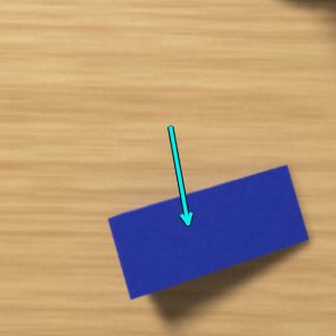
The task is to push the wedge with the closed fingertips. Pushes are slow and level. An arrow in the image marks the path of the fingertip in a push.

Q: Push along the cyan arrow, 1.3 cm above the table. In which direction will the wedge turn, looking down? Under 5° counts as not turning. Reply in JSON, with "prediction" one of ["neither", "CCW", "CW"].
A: {"prediction": "neither"}

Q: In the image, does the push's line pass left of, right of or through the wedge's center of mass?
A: Through it

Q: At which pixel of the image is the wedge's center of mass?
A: [190, 234]

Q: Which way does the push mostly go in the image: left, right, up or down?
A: down

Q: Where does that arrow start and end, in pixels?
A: From [170, 127] to [188, 223]
